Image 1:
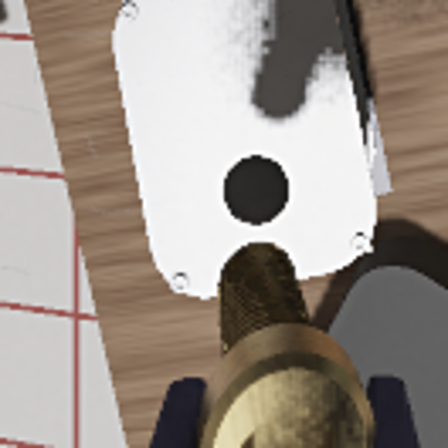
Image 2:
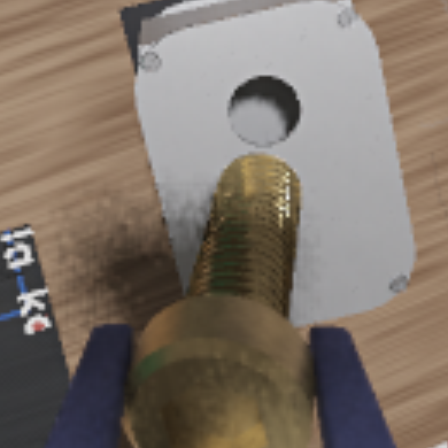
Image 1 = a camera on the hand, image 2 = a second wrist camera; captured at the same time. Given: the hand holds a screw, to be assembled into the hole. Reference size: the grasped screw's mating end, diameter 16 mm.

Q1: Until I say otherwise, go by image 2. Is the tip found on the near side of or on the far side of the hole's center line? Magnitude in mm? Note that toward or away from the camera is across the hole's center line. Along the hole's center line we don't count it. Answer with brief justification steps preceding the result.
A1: Image 2: tip at [259, 189], hole at [264, 111]
Image 1: tip at [256, 282], hole at [256, 190]
Let g be the gap along the axis, d the offset away from image 2's camera, and s the offset to the right in image 2
s ≈ -5.5 mm
In image 2 it looks 13.2 mm out along the axis: 0.27 g + 0.96 d + 0.04 s = 13.2
In image 1 it looks 15.7 mm out along the axis: 0.42 g - 0.79 d + 0.45 s = 15.7
Solving: g = 45.5 mm, d = 1.2 mm
Answer: 1.2 mm to the far side
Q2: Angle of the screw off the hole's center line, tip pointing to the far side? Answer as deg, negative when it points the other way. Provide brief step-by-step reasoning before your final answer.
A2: Tip at [259, 189]
50 mm back along its center line: [226, 359]
If it were straight, that would be at [291, 312]
The difference has a component of 31.6 px to the far side
At about 6.64 px/mm, that's 31.6 / 6.64 = 4.8 mm
Its back end leans asin(4.8 / 50) = 6° that way, so its tip points to the near side
Answer: -6
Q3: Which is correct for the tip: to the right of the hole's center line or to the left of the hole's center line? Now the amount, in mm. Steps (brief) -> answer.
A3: Tip at [259, 189], hole at [264, 111]
Gap along the axis ≈ 45.6 mm
Pushed straight in, it lands at [242, 122]
Its miss has a component of 24.5 px left
Scale that way ≈ 4.43 px/mm
Offset = 24.5 / 4.43 = 5.5 mm
Answer: 5.5 mm left
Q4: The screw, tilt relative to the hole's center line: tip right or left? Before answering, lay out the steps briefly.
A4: Tip at [259, 189]
50 mm back along its center line: [226, 359]
If it were straight, that would be at [291, 312]
The difference has a component of 77.2 px left
At about 7.29 px/mm, that's 77.2 / 7.29 = 10.6 mm
Its back end leans asin(10.6 / 50) = 12° that way, so its tip points right
Answer: Right
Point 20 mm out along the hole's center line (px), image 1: [246, 231]
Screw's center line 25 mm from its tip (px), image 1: [267, 337]
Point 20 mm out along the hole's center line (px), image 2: [273, 136]
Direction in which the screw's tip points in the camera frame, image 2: [0.14, -0.39, 0.91]
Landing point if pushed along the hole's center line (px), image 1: [276, 179]
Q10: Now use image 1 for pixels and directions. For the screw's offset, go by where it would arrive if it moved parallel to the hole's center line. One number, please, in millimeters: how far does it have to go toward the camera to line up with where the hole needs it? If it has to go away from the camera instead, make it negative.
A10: -3.5 mm
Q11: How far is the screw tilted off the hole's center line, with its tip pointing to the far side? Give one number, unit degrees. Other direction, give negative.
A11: 11
